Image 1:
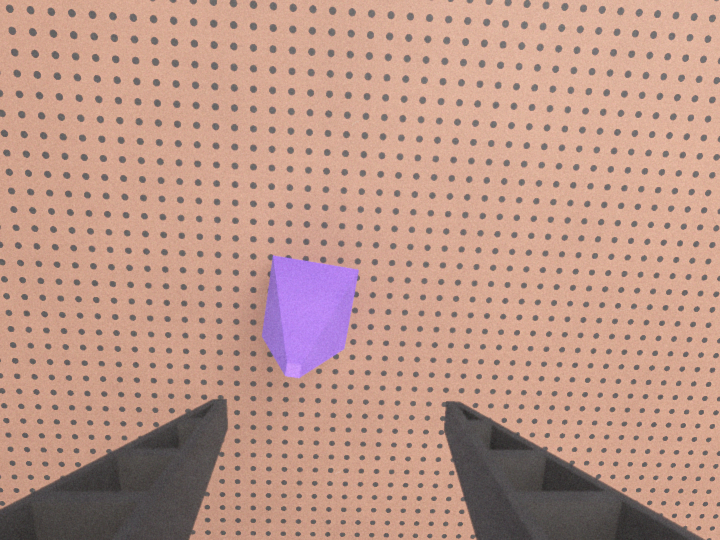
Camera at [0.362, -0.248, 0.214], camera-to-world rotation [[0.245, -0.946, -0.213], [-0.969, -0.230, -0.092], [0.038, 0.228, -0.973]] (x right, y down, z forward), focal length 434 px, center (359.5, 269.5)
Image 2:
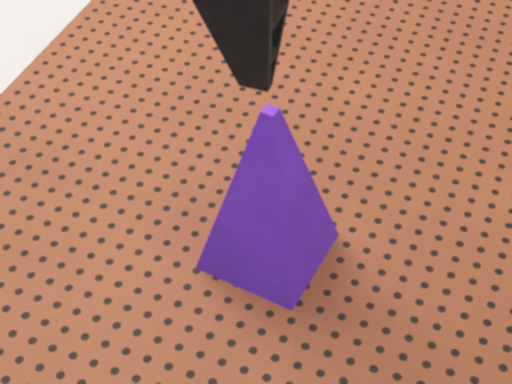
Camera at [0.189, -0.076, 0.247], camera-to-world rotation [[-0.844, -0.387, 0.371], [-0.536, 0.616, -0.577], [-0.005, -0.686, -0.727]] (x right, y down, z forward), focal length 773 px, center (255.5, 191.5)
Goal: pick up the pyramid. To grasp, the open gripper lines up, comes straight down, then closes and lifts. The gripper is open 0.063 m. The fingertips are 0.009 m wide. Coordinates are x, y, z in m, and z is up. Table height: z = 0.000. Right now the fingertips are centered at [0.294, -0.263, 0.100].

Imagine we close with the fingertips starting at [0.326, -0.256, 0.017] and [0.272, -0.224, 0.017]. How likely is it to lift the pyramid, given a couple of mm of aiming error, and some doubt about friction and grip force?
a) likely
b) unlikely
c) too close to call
c
